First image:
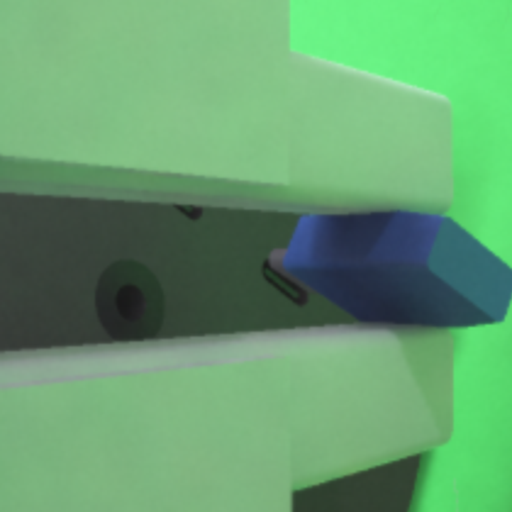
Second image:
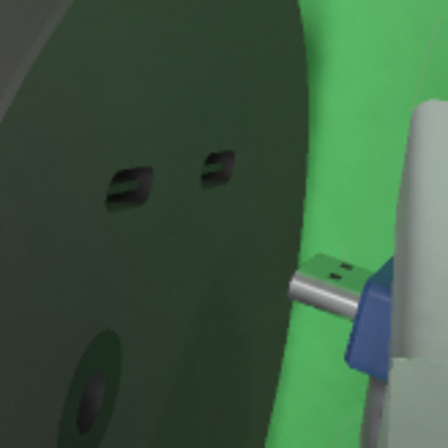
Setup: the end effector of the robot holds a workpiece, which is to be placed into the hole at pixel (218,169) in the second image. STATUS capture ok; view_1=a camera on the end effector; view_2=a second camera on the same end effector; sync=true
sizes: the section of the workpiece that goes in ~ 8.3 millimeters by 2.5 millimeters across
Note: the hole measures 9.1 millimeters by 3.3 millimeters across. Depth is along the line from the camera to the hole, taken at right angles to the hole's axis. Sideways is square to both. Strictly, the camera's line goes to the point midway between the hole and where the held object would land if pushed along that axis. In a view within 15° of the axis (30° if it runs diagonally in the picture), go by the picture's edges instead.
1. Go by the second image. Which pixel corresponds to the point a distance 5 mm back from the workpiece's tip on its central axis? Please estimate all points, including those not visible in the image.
[354, 292]
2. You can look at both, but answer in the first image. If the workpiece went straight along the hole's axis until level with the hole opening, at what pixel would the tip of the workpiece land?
[221, 286]
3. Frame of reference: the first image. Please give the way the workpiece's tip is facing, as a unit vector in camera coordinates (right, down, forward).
[-0.68, -0.01, 0.73]
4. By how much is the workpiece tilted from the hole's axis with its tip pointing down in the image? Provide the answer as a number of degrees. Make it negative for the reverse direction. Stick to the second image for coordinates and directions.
-10
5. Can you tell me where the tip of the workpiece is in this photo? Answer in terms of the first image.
[293, 271]
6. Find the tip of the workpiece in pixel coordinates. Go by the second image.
[302, 273]
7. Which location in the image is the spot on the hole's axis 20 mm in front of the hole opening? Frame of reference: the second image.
[412, 195]
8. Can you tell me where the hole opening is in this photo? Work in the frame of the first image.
[285, 282]
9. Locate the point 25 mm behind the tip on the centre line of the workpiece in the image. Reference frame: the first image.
[451, 270]
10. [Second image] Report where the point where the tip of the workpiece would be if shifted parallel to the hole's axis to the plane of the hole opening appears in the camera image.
[168, 254]
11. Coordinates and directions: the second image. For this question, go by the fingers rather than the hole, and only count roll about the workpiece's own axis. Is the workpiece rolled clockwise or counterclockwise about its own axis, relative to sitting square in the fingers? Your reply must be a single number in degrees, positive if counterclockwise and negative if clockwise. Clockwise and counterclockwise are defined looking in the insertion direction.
-28
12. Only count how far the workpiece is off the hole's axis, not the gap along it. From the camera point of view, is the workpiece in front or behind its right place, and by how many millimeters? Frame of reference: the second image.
In front, 8.2 mm
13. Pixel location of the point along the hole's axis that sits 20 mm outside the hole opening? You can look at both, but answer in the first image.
[402, 258]
